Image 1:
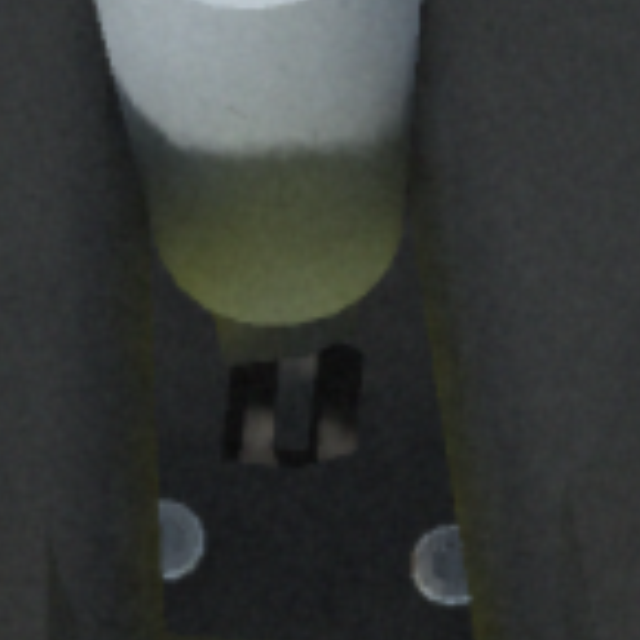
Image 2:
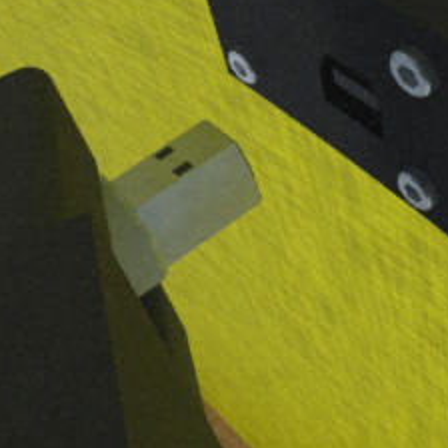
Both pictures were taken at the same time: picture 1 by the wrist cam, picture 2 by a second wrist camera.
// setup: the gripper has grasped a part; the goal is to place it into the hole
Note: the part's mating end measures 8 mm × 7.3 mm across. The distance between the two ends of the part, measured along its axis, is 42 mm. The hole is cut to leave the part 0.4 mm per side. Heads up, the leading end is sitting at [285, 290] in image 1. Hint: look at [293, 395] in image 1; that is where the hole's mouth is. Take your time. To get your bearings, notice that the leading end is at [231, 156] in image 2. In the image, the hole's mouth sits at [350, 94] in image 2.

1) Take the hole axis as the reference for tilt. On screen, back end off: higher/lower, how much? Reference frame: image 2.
Higher, 4.1°
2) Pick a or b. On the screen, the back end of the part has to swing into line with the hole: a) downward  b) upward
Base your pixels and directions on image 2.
a
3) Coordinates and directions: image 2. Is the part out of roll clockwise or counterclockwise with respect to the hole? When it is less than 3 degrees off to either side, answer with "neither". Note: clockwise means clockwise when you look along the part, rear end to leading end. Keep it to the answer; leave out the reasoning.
Counterclockwise
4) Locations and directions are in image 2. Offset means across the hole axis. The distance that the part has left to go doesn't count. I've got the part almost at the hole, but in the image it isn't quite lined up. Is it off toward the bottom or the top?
top
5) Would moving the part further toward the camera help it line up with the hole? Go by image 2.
Yes
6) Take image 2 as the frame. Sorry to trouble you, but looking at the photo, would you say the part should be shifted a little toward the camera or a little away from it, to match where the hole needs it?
toward
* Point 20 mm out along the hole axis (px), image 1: [272, 314]
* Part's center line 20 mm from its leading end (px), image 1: [272, 144]
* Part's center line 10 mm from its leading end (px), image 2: [149, 212]
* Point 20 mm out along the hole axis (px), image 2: [202, 211]
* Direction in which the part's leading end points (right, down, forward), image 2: [0.82, -0.57, 0.06]
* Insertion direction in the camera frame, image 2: [0.77, -0.63, 0.08]
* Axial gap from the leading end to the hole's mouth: 1.4 cm
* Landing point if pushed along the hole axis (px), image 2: [329, 80]
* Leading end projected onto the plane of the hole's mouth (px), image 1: [298, 348]
